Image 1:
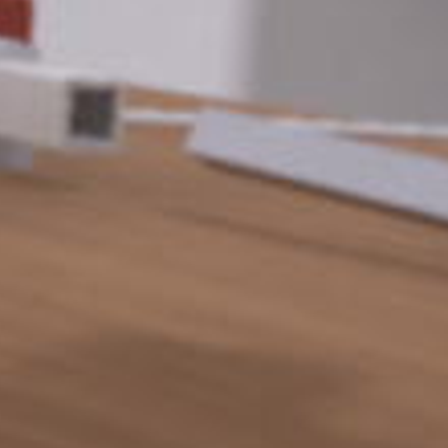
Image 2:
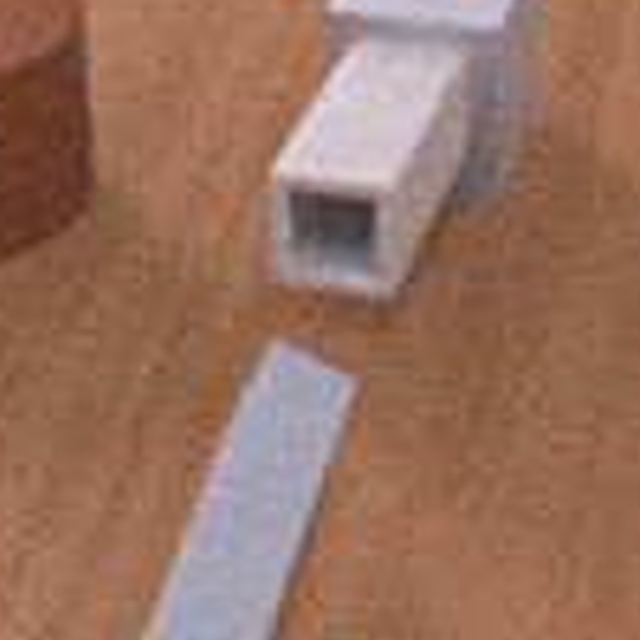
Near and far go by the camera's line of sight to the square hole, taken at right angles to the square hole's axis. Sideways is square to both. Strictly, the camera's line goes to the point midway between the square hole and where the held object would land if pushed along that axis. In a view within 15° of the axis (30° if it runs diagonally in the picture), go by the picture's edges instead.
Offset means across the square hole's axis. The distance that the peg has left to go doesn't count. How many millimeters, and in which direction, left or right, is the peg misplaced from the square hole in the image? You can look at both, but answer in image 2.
3.8 mm, right
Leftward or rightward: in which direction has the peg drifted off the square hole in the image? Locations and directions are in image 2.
Rightward
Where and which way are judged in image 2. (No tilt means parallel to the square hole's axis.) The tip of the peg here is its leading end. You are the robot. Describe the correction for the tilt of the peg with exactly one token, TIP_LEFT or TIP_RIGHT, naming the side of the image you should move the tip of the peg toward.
TIP_RIGHT
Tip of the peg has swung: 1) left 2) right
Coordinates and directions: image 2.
1
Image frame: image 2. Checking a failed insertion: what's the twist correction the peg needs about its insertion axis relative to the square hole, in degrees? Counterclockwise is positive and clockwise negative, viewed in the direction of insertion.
26°
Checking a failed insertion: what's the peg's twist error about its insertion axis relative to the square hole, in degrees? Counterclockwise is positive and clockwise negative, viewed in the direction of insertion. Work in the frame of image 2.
-26°
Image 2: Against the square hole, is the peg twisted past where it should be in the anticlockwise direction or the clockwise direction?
clockwise
